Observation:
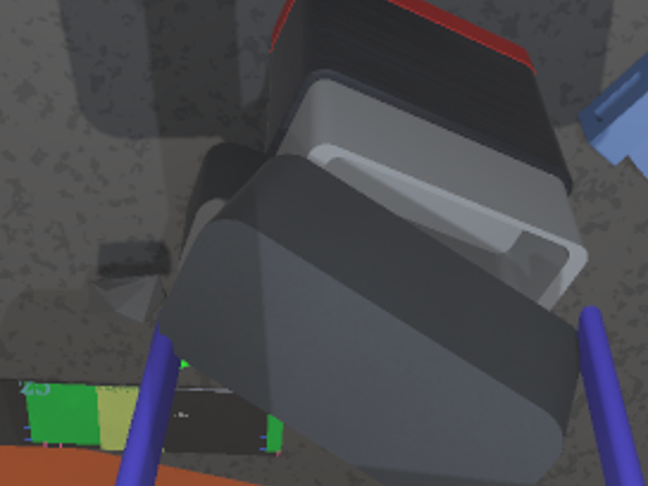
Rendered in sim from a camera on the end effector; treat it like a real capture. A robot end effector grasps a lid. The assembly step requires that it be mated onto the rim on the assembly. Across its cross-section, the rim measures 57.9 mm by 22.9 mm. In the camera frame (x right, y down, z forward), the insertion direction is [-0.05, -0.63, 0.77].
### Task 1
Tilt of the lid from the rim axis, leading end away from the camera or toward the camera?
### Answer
away
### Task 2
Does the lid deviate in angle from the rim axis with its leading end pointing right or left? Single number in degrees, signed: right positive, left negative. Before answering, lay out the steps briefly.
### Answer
Leading end at [398, 301]
20 mm back along its center line: [366, 360]
If it were straight, that would be at [406, 378]
The difference has a component of 37.1 px left
At about 6.19 px/mm, that's 37.1 / 6.19 = 6.0 mm
Its rear end leans asin(6.0 / 20) = 17° that way, so its leading end points right
=> 17
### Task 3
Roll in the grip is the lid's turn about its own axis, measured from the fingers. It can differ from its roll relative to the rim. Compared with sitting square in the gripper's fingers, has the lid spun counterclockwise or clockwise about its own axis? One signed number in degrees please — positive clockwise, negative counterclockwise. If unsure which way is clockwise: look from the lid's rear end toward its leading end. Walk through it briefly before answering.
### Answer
Across its leading end, its midline runs from [243, 204] to [552, 397]
Square in the fingers, that would run from [229, 277] to [582, 327]
So it's rolled about 28° clockwise
=> 28
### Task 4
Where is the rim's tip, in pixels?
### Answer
[432, 244]
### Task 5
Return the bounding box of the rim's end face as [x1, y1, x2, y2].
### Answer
[265, 138, 594, 335]
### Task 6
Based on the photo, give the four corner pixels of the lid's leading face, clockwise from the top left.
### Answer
[277, 138], [599, 341], [509, 448], [212, 263]
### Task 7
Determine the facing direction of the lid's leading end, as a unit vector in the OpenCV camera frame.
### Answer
[0.27, -0.49, 0.83]
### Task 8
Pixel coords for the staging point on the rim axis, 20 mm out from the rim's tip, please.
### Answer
[442, 312]
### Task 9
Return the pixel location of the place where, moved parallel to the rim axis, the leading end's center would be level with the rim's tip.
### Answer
[393, 249]
